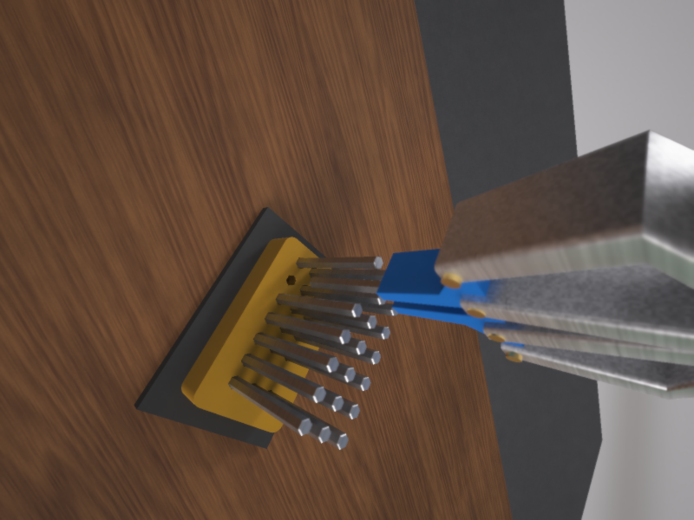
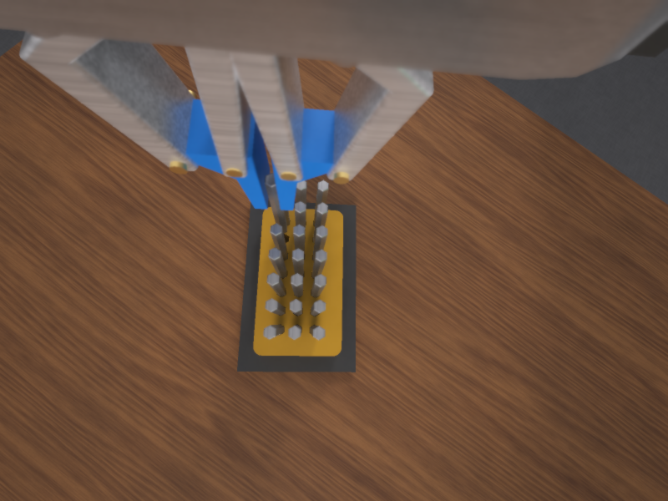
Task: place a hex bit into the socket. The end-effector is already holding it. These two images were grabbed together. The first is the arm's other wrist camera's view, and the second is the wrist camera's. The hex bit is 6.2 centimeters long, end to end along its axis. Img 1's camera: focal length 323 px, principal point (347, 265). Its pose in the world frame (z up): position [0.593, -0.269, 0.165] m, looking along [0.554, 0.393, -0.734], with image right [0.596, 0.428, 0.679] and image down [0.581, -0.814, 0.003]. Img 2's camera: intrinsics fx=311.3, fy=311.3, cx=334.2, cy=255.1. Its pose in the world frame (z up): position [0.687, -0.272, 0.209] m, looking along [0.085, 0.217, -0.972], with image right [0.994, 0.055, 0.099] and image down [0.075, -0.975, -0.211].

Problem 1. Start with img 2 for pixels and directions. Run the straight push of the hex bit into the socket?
Yes. It's lined up and straight, so slide it straight in.
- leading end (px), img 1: (313, 282)
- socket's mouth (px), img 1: (291, 280)
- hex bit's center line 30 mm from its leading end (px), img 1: (358, 285)
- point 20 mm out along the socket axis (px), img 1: (314, 282)
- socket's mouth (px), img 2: (284, 238)
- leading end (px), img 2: (282, 229)
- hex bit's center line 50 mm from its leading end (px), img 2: (274, 192)
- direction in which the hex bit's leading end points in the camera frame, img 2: [-0.10, 0.21, 0.97]
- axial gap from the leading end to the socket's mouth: 19.2 mm
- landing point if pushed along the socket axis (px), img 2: (284, 238)
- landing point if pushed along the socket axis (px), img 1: (291, 280)
